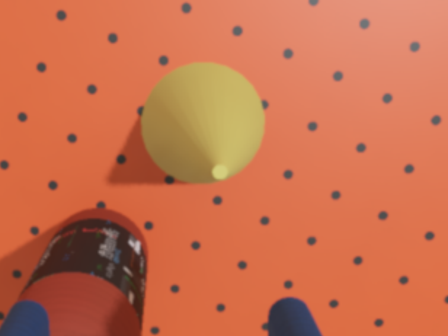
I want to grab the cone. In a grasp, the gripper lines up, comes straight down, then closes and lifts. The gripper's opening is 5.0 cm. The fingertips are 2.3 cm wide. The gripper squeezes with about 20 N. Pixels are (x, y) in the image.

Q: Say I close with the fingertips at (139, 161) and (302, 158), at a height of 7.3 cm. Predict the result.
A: It's held firmly, and lifts cleanly.
